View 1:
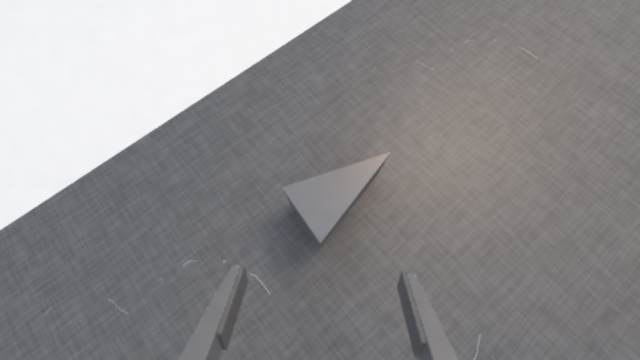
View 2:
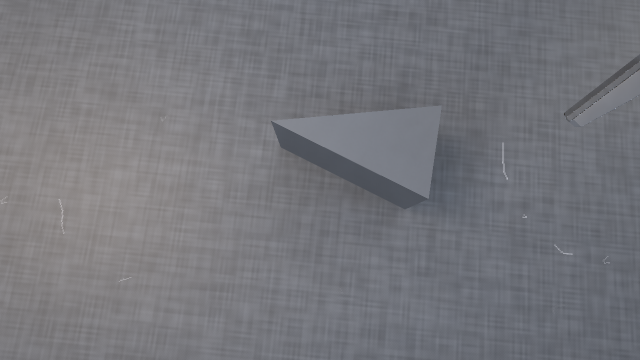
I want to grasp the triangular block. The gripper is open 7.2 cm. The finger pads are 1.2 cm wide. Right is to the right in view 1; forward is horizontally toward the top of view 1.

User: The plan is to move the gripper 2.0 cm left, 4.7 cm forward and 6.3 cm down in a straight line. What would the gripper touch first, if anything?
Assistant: The triangular block
